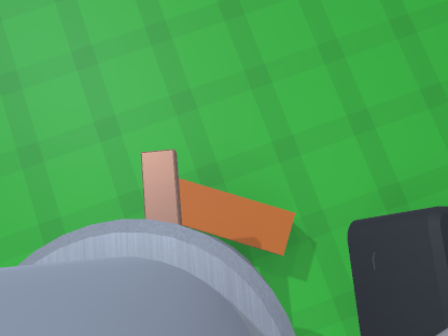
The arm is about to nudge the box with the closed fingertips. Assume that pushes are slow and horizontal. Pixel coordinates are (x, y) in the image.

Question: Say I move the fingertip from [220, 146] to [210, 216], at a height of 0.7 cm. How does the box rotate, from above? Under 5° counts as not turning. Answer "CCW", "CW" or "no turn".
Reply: CCW
